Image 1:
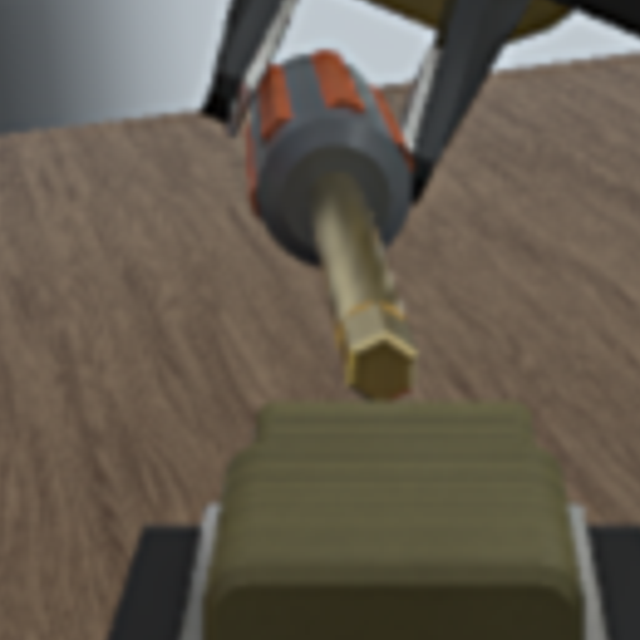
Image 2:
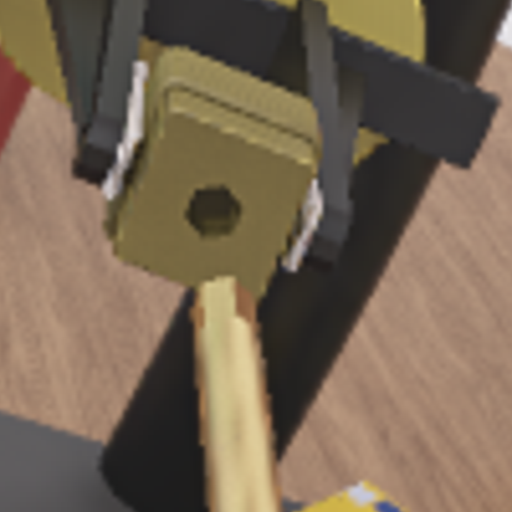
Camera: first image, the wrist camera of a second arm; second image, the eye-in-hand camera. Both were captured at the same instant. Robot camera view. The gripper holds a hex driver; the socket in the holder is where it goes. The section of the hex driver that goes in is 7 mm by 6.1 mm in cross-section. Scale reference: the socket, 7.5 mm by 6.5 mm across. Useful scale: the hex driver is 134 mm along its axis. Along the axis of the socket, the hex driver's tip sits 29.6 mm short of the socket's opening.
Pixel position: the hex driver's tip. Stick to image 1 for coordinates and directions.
(382, 370)
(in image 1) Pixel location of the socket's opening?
(393, 527)
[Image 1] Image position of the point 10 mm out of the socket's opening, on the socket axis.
(393, 464)
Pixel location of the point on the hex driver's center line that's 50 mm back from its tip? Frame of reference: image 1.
(346, 238)
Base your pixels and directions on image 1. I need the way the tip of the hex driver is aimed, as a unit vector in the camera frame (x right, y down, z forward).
[0.09, 0.19, -0.98]
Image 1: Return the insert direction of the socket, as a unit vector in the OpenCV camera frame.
[0.00, 0.30, -0.95]
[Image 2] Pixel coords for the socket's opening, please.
(213, 212)
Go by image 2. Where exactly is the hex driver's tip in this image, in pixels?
(222, 302)
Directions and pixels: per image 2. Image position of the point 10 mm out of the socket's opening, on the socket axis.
(214, 237)
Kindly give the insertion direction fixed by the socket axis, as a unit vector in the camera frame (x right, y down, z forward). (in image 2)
[-0.05, -0.46, 0.89]
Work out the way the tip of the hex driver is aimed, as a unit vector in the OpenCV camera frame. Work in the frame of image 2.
[-0.09, -0.58, 0.81]
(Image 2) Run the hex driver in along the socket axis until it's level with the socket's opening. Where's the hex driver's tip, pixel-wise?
(219, 221)
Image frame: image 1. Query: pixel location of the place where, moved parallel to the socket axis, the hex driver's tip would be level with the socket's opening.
(380, 536)
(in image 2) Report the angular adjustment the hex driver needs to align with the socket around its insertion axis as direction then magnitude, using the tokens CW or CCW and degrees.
CW 6
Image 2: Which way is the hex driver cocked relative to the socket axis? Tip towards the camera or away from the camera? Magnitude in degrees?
towards, 8°
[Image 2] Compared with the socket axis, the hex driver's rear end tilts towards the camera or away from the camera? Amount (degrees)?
away, 8°
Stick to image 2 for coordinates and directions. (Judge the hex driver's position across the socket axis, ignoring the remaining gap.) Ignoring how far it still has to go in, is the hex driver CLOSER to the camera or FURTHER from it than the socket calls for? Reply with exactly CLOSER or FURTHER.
FURTHER
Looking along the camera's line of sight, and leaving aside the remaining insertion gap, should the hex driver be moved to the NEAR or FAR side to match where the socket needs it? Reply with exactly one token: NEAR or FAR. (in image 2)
NEAR
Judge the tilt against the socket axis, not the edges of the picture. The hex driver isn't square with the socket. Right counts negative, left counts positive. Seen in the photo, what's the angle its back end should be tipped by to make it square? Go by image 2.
2°
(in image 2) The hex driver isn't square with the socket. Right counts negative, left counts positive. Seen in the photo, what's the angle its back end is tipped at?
-2°
